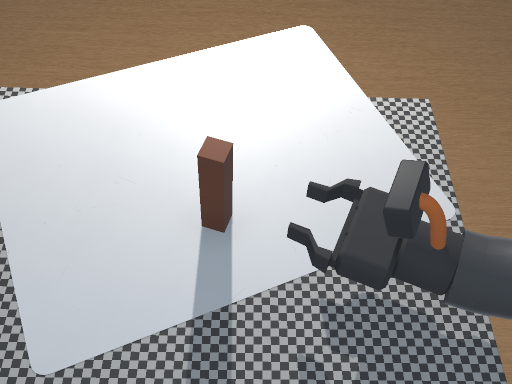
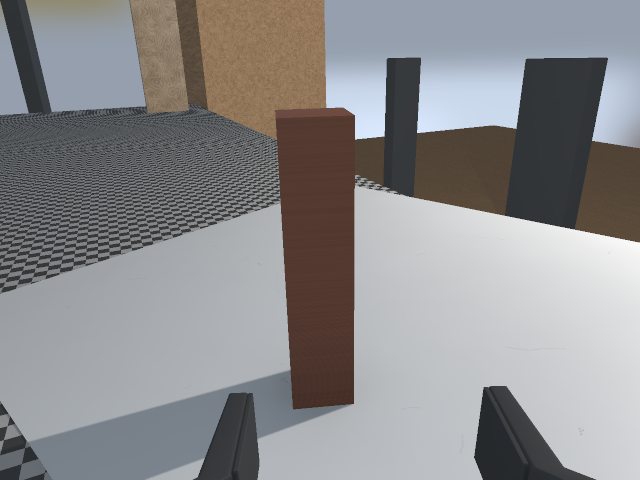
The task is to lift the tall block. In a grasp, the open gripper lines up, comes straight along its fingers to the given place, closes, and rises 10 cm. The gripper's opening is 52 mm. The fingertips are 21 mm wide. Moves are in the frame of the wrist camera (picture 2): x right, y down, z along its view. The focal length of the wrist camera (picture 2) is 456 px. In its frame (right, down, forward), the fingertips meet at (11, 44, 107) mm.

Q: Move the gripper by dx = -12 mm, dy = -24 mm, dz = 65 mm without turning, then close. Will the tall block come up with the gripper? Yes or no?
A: No

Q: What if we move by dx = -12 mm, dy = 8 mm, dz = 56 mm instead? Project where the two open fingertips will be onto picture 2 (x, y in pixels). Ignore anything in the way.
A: (244, 384) and (389, 381)

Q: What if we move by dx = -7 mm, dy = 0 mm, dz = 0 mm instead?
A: (225, 428) and (447, 423)

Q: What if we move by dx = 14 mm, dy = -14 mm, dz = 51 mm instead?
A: (317, 328) and (467, 324)

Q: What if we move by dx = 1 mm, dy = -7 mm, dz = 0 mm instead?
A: (259, 400) and (480, 394)

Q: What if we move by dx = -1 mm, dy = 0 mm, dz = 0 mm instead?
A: (252, 428) and (474, 423)

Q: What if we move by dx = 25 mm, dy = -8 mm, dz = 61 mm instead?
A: (346, 337) and (487, 333)

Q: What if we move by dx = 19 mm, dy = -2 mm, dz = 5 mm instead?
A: (338, 413) and (550, 407)
